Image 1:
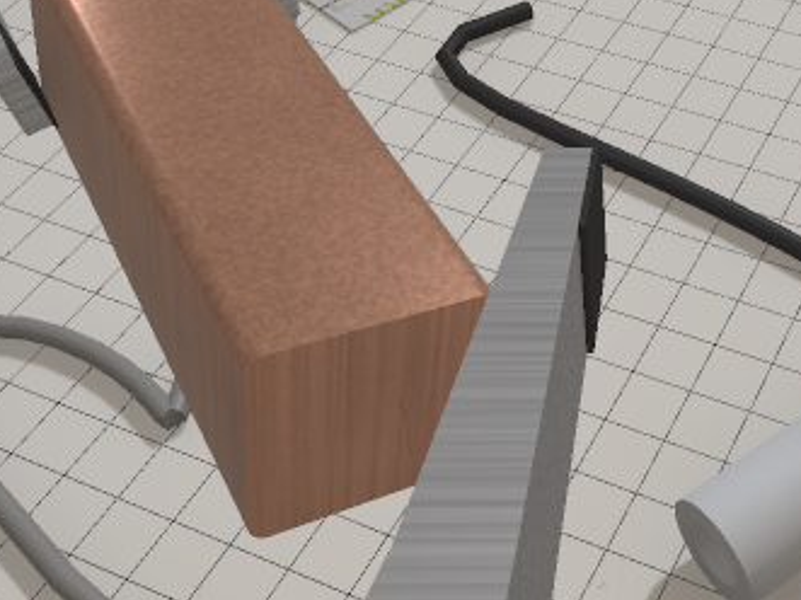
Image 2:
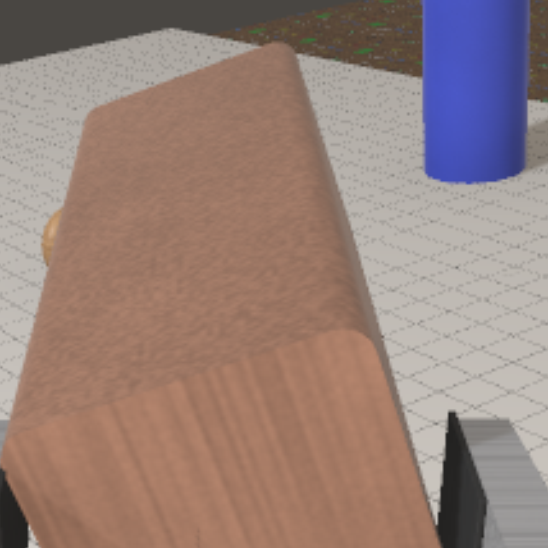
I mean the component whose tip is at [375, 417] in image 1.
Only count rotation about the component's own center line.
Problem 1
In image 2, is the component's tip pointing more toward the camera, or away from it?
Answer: Away

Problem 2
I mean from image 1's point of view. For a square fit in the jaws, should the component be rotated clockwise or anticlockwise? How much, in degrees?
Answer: Anticlockwise, 20°

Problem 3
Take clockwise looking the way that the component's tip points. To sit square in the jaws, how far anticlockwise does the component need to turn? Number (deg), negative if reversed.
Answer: -20
